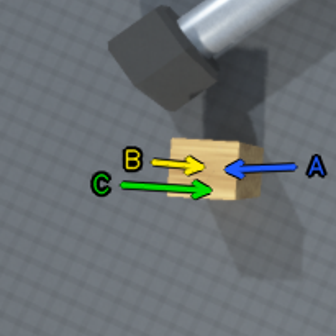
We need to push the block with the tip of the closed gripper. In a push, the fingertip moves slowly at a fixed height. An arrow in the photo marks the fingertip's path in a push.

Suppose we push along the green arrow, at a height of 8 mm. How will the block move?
It slides, and turns counterclockwise by about 15° (seen from above).
